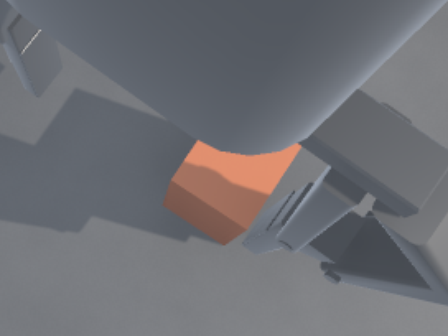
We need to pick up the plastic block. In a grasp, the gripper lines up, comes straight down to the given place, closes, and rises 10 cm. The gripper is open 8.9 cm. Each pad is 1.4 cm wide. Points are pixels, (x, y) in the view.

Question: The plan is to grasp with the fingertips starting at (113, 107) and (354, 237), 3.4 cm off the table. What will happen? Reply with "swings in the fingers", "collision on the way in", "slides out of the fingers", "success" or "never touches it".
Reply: success
